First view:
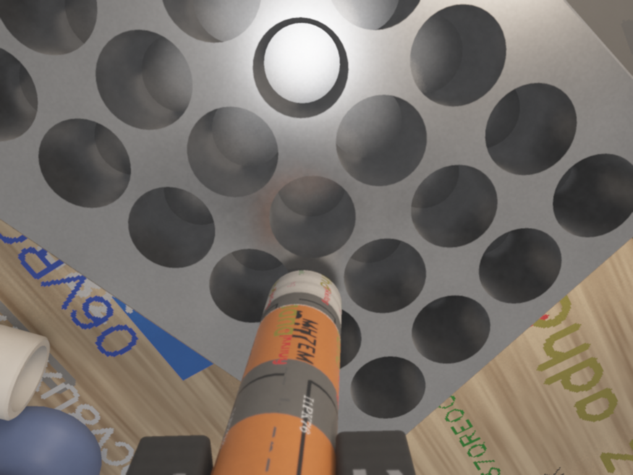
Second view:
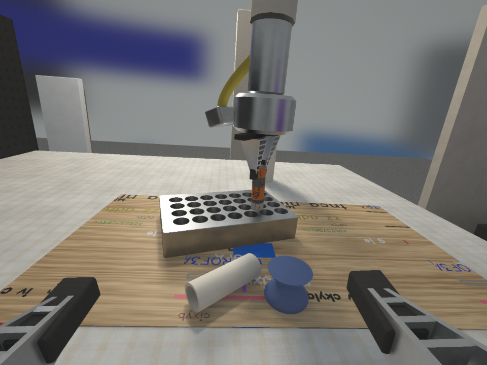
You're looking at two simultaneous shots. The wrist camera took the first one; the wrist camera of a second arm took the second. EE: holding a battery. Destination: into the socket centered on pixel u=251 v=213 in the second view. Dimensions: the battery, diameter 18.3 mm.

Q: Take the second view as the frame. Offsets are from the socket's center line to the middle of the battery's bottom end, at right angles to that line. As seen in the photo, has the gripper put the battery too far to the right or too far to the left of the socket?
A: It has put it too far to the right.
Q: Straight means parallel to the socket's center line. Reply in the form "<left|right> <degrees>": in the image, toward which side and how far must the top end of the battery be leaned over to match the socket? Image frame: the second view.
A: right 1.6
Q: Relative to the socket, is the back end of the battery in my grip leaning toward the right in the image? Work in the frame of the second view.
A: No
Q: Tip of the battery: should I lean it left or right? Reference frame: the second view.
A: Left.
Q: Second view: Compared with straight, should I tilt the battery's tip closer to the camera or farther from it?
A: Closer to the camera.
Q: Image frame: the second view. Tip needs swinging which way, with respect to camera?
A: Toward the camera.
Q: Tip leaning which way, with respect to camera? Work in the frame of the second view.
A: Away from the camera.
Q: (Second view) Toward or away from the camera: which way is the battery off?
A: Away from the camera
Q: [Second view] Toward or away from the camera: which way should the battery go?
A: Toward the camera
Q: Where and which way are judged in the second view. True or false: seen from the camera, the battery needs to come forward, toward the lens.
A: True
